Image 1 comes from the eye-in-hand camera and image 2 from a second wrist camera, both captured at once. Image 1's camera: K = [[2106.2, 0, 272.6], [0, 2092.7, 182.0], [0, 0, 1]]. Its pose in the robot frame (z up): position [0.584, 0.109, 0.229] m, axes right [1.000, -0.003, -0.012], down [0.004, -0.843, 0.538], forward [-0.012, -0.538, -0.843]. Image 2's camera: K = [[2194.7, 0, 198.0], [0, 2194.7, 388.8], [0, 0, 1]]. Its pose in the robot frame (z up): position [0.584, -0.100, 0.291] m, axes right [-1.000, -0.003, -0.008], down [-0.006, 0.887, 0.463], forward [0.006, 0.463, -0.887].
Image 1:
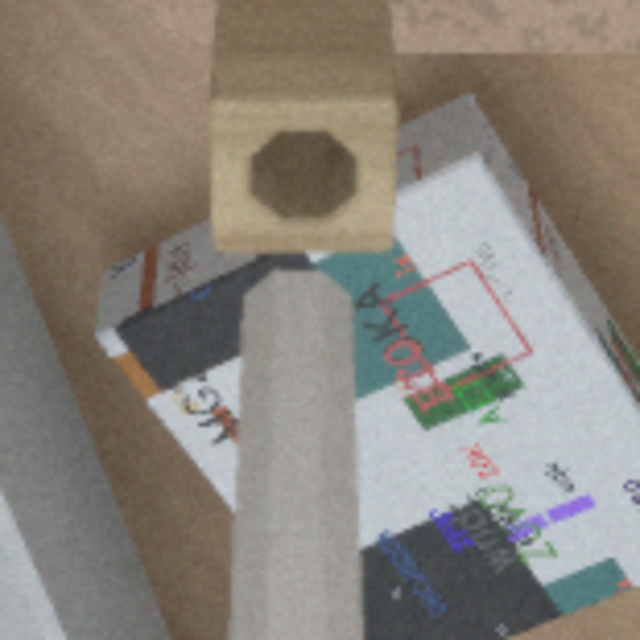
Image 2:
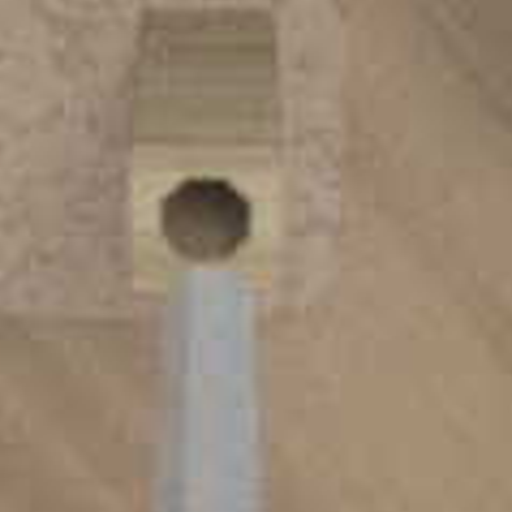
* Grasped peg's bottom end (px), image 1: (297, 313)
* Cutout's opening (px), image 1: (303, 178)
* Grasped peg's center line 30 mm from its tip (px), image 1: (296, 547)
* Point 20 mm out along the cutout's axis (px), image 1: (303, 299)
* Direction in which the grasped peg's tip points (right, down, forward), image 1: [0.01, -0.54, 0.84]
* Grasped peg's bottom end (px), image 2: (209, 310)
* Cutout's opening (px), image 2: (205, 221)
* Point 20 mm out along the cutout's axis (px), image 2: (204, 295)
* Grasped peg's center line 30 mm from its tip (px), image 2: (207, 447)
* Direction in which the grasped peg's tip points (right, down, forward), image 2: [0.01, -0.46, 0.89]
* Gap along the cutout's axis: 2.28 cm
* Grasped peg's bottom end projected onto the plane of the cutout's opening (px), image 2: (209, 225)
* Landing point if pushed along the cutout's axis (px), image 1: (298, 174)
